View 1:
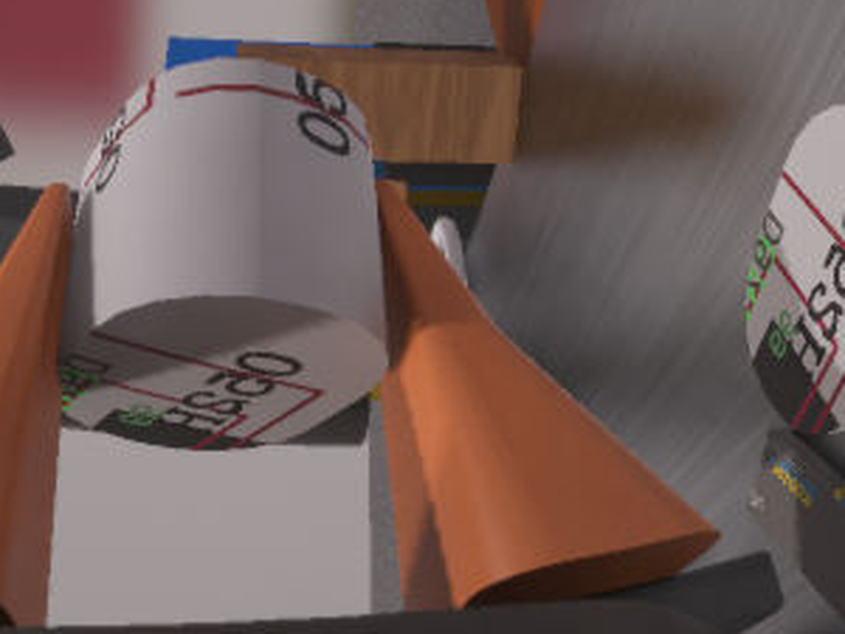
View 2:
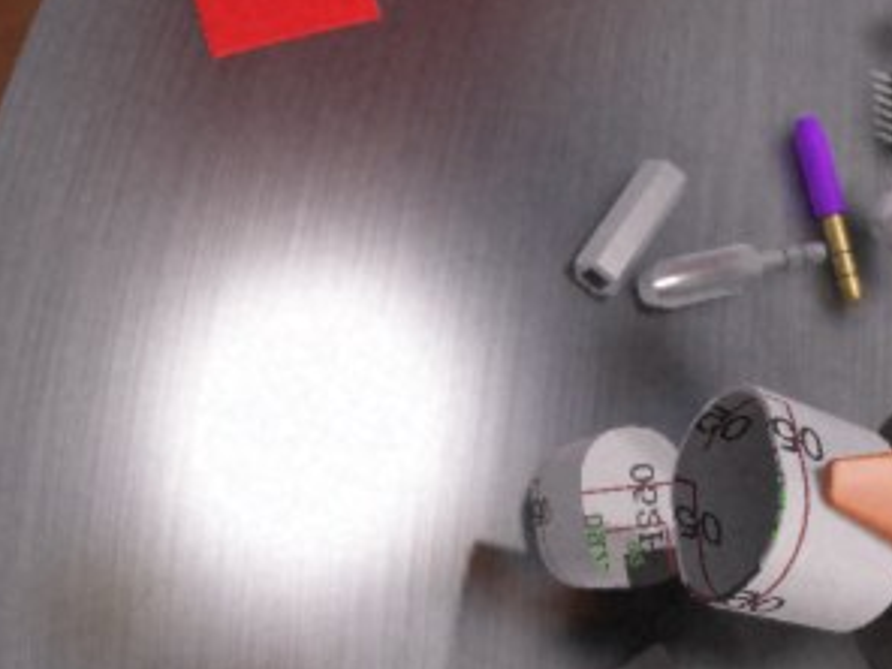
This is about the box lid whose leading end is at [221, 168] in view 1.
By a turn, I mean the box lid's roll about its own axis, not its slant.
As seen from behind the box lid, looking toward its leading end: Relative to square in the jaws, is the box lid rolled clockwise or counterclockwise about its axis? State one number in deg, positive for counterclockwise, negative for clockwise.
-25.8
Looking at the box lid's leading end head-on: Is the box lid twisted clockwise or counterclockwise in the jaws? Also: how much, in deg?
Counterclockwise, 25.8°
